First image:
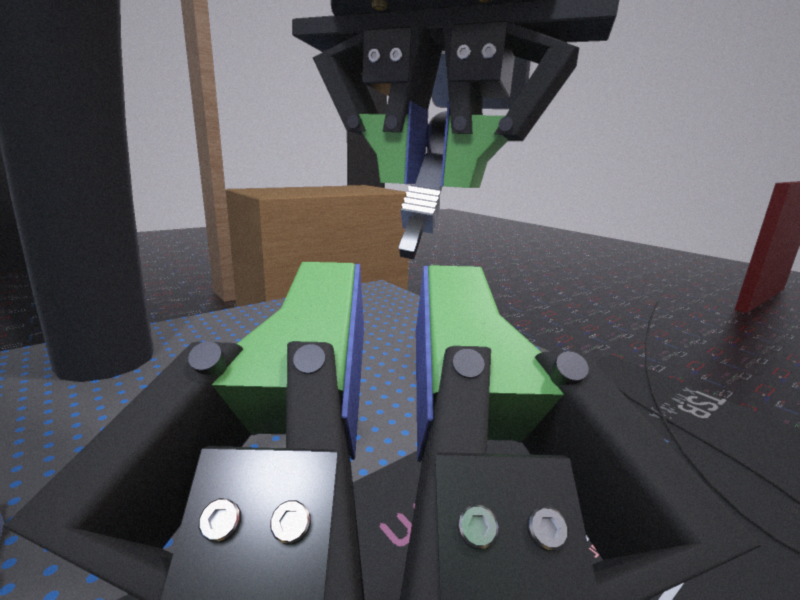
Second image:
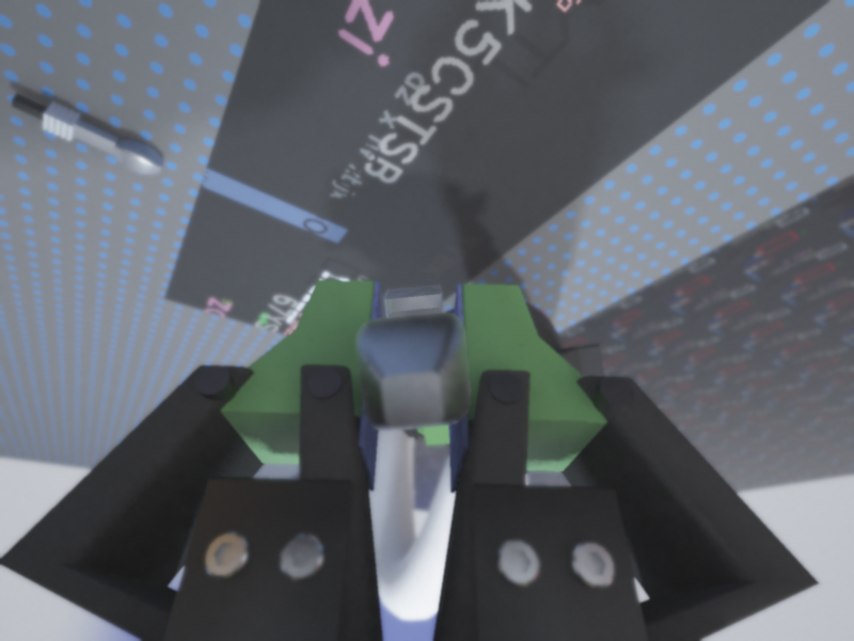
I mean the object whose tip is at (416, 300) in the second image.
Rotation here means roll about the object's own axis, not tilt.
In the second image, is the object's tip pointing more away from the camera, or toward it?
away

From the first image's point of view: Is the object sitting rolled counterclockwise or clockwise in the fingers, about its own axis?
clockwise

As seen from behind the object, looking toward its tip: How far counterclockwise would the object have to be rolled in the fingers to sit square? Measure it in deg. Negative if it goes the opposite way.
-7

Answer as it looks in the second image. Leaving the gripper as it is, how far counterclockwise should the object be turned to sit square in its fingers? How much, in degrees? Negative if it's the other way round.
-7

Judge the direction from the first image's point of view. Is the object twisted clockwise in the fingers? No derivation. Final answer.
yes
